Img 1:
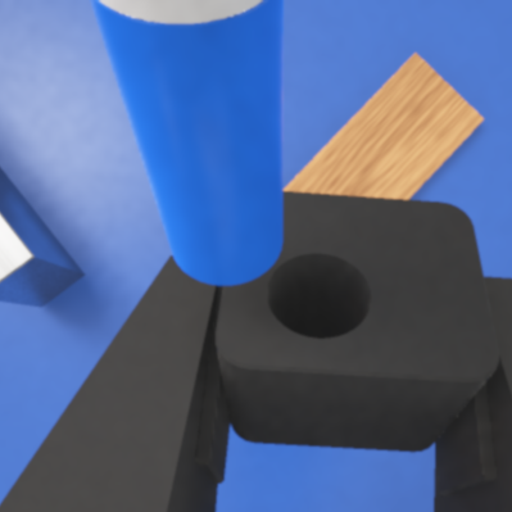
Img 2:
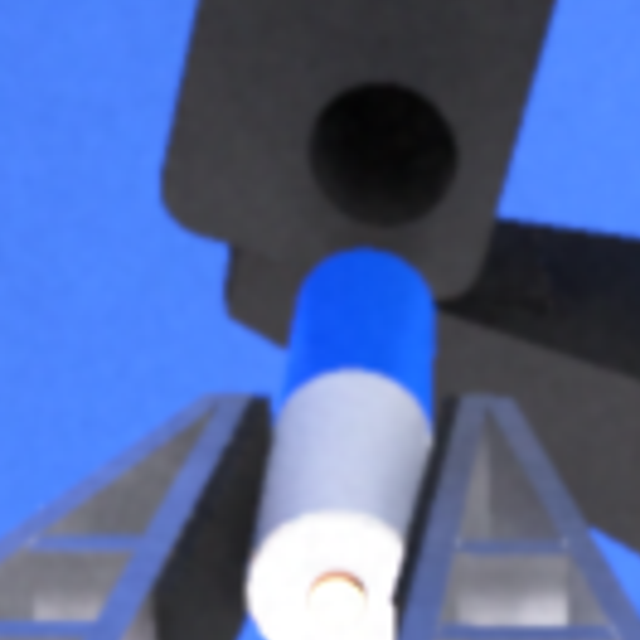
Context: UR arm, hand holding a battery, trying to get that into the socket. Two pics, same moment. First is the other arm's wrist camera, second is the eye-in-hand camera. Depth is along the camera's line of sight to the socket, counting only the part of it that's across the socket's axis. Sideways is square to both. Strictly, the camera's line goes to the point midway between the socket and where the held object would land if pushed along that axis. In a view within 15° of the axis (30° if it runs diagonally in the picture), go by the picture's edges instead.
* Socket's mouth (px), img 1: (319, 293)
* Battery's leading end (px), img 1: (227, 241)
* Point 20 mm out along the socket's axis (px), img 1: (340, 146)
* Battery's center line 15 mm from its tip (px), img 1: (206, 104)
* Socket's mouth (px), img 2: (383, 155)
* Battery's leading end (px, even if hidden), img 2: (365, 311)
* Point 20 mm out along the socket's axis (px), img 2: (355, 231)
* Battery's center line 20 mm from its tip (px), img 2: (355, 420)
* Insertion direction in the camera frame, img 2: [-0.04, -0.42, 0.91]
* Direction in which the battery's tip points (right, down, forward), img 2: [-0.10, -0.45, 0.89]
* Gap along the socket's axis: 10.0 mm
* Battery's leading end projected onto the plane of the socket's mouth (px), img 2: (378, 270)
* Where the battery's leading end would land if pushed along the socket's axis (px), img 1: (234, 302)

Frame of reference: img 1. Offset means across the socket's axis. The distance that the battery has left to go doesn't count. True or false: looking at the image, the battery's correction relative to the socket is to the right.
True

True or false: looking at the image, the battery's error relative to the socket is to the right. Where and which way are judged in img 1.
False

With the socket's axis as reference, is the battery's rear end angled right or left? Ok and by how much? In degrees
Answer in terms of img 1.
1° left

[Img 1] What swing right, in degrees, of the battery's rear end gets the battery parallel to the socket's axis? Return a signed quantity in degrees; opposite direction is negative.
1

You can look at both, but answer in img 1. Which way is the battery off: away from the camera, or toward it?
toward

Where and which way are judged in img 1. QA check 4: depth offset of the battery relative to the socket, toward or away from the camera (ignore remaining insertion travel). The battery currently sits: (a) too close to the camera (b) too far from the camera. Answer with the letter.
a

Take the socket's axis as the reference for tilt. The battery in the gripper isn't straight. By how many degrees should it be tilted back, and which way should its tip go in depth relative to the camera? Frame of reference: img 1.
4°, tip toward the camera

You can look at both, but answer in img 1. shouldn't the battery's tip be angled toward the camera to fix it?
yes
